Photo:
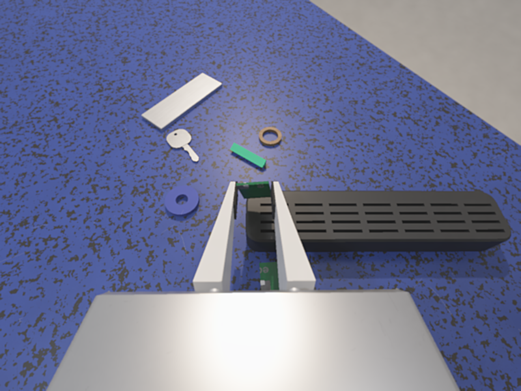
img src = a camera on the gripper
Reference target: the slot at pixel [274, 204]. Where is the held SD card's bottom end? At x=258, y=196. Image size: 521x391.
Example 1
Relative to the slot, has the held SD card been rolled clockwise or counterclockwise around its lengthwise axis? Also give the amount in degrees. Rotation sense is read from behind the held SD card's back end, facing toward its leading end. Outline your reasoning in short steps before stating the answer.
Across its leading end, its midline runs from x=244, y=197 to x=272, y=196
Matched to the slot, that would run from x=244, y=197 to x=272, y=196
So it's rolled about 0°
=> 0°
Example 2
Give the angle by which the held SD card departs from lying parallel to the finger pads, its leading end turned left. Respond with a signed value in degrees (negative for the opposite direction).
-8
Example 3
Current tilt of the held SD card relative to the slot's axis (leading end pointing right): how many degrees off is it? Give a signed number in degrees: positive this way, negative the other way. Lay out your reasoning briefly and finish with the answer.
Leading end at x=258, y=196
30 mm back along its center line: x=252, y=184
If it were straight, that would be at x=258, y=176
The difference has a component of 5.2 px left
At about 1.35 px/mm, that's 5.2 / 1.35 = 3.9 mm
Its back end leans asin(3.9 / 30) = 7° that way, so its leading end points right
=> +7
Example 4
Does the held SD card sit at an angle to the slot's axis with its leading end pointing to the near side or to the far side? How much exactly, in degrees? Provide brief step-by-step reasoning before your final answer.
Leading end at x=258, y=196
30 mm back along its center line: x=252, y=184
If it were straight, that would be at x=258, y=176
The difference has a component of 7.4 px to the near side
At about 1.12 px/mm, that's 7.4 / 1.12 = 6.6 mm
Its back end leans asin(6.6 / 30) = 13° that way, so its leading end points to the far side
=> far side, 13°
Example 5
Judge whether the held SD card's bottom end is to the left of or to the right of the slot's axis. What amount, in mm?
left, 14.4 mm
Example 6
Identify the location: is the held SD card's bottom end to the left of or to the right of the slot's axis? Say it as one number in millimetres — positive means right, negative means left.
-14.4
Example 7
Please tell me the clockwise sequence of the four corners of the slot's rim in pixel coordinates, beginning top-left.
x=260, y=203, x=288, y=203, x=288, y=206, x=260, y=206
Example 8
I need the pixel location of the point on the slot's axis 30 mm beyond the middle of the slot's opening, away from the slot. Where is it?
x=276, y=186
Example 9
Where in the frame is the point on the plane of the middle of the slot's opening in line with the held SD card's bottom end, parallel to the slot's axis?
x=258, y=203
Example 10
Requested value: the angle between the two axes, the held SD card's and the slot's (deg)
15°
